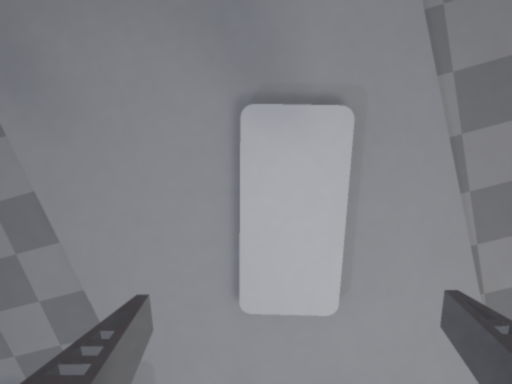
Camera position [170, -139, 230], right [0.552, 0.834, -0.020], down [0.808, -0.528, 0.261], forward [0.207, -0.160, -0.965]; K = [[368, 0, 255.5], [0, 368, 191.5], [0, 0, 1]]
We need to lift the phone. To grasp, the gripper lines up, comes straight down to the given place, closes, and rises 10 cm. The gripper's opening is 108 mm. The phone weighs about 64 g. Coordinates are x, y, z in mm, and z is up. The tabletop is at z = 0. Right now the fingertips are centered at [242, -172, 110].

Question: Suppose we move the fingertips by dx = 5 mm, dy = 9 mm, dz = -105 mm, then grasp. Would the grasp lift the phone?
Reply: Yes.

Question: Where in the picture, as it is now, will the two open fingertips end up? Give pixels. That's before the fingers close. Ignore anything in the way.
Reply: [214, 218] and [382, 215]

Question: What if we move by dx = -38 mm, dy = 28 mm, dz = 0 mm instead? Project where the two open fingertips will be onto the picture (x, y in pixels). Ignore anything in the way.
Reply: [147, 191] and [467, 184]

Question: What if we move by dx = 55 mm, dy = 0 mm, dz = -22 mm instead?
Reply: [238, 373] and [473, 370]

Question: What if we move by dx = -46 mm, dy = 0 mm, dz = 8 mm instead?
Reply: [59, 223] and [390, 217]
